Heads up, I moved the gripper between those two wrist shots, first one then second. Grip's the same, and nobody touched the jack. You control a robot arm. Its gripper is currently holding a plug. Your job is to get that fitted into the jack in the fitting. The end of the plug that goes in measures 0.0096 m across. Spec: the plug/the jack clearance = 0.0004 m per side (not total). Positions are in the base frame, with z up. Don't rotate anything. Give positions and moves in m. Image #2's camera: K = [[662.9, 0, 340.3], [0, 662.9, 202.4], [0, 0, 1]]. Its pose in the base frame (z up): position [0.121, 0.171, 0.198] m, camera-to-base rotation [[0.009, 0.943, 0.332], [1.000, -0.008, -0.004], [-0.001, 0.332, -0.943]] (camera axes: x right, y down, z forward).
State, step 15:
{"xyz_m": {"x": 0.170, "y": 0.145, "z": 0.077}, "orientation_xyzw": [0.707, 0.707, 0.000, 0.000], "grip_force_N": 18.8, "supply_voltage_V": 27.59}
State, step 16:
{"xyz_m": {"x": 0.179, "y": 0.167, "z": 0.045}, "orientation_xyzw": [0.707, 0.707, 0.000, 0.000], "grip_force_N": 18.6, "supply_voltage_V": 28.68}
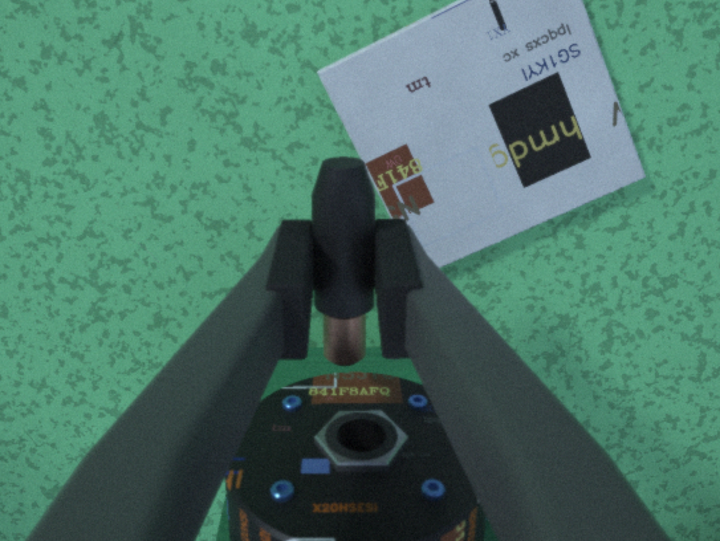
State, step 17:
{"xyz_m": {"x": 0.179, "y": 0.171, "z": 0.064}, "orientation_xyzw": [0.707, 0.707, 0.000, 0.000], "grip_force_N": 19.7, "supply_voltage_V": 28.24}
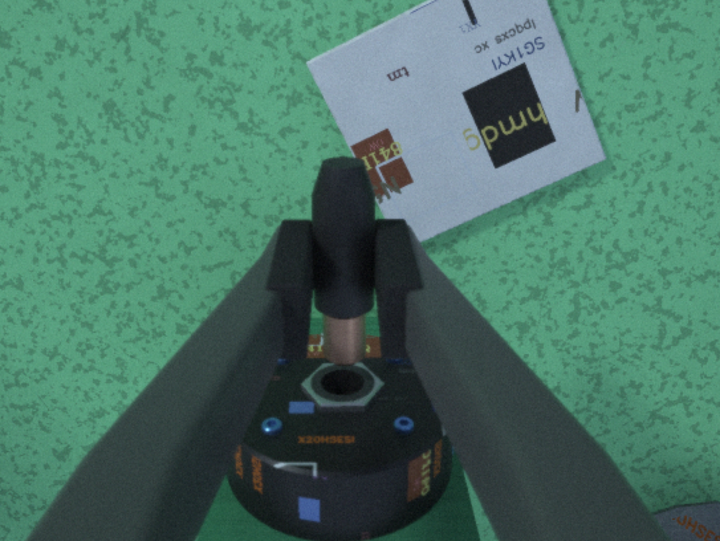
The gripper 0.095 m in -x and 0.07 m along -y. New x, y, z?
{"x": 0.084, "y": 0.101, "z": 0.064}
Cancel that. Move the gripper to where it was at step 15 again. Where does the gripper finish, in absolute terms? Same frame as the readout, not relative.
{"x": 0.170, "y": 0.145, "z": 0.077}
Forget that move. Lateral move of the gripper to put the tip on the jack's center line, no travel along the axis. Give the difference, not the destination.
{"x": 0.000, "y": -0.001, "z": -0.003}
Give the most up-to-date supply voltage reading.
28.24 V
